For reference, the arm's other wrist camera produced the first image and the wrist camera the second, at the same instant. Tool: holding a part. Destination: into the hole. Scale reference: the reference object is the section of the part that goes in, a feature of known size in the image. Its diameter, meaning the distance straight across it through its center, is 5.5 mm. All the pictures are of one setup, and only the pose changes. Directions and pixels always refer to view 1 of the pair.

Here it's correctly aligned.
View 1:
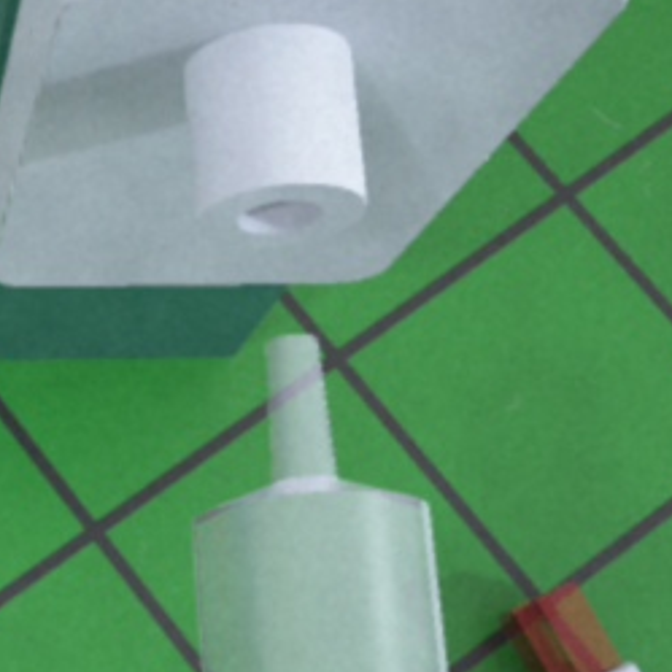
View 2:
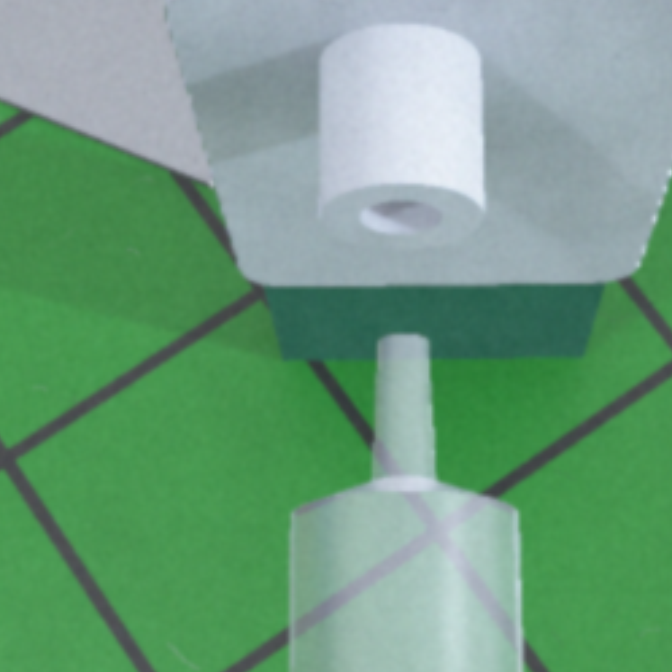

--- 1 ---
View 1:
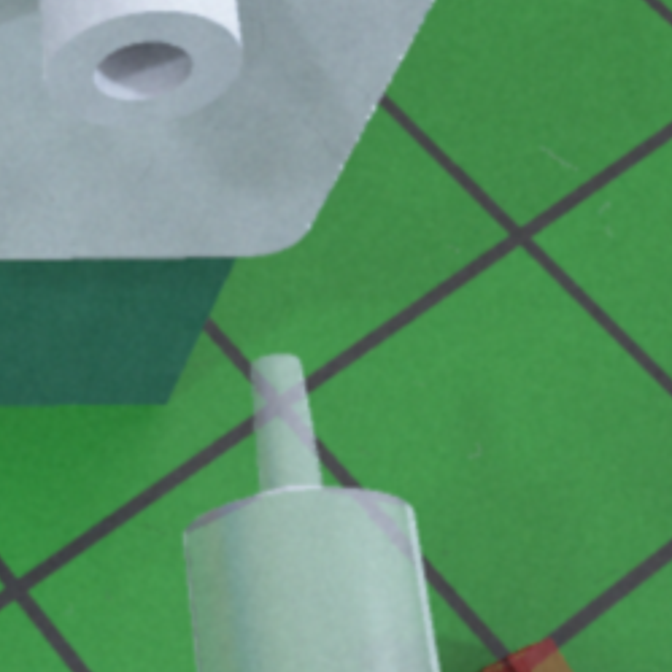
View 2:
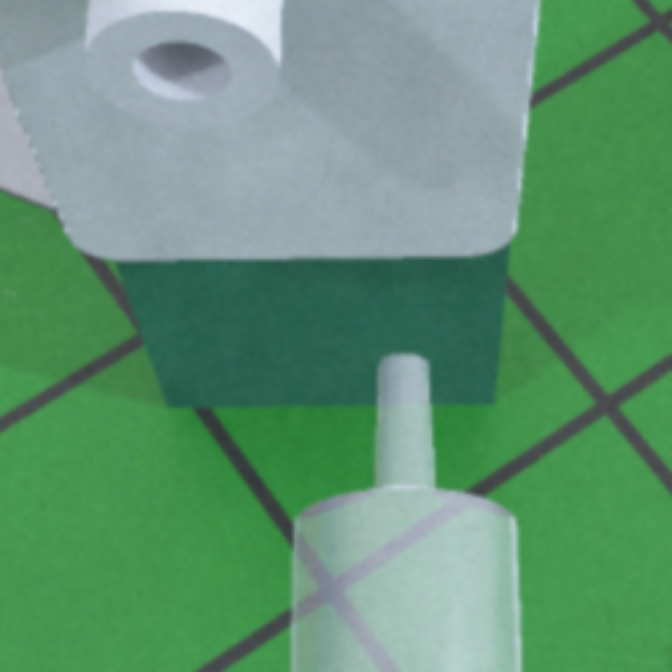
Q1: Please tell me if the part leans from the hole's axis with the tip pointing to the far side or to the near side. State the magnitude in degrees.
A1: 0°

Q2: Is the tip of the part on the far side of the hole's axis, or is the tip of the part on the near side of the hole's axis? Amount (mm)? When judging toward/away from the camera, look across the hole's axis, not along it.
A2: far side, 34 mm
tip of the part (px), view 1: (275, 364)
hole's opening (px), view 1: (142, 71)

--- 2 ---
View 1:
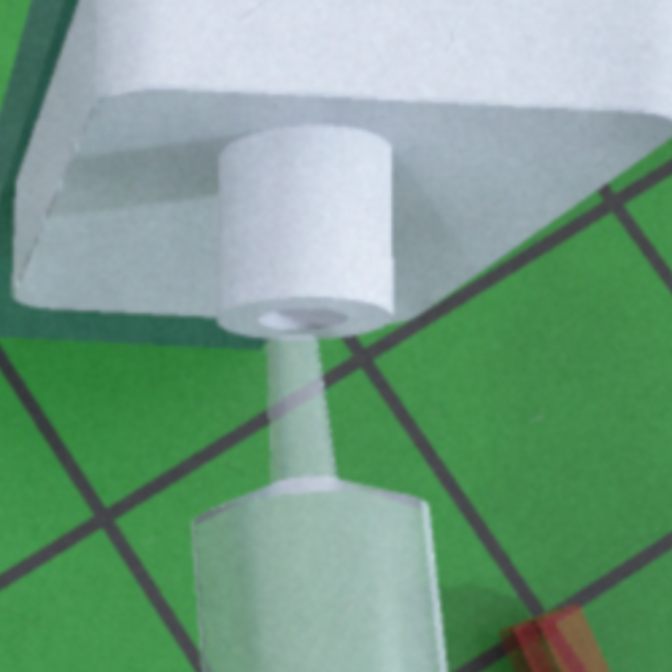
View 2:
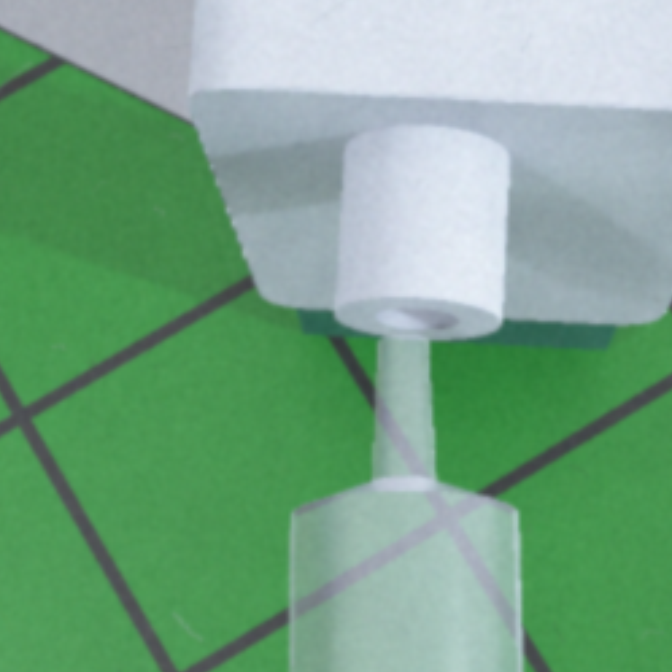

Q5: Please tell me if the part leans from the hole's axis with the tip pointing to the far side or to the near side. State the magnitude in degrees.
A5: far side, 4°

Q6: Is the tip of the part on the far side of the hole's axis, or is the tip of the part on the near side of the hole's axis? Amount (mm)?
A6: near side, 1 mm
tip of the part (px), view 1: (291, 342)
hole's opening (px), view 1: (303, 319)
